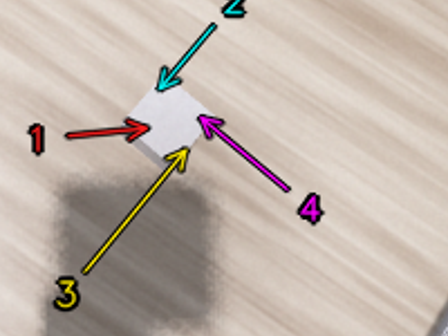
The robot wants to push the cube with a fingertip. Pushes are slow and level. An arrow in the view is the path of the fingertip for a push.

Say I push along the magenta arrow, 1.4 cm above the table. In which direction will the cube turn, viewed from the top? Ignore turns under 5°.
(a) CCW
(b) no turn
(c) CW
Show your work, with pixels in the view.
The push goes from (287, 189) to (201, 118).
In the view, it goes mostly left.
The center of mass is at (165, 124).
The push's line passes above the center of mass.
Pushing left, above the center of mass, turns it counterclockwise.
Answer: a
